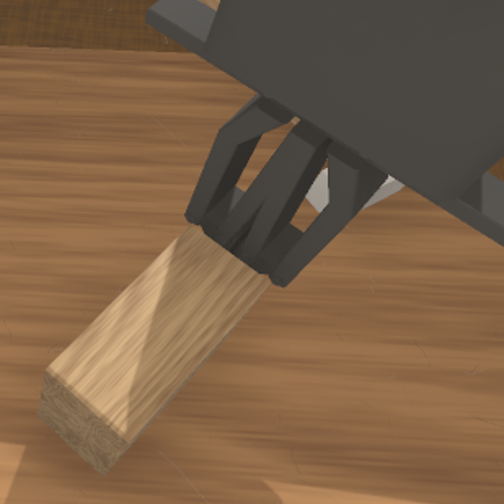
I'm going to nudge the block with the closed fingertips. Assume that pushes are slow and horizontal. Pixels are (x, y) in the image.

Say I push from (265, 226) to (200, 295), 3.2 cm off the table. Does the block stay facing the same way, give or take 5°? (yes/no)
yes
